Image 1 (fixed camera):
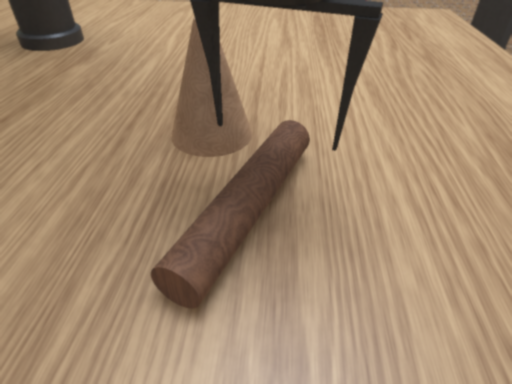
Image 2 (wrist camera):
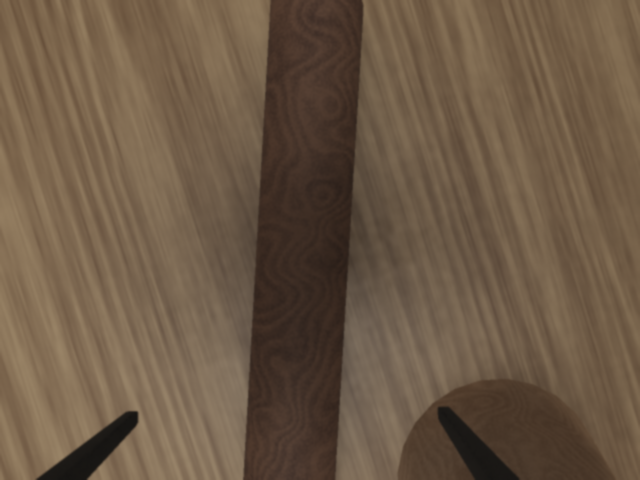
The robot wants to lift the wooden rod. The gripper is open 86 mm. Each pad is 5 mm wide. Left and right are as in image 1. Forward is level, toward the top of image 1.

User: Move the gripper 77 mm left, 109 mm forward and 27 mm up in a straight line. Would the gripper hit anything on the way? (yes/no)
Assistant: yes
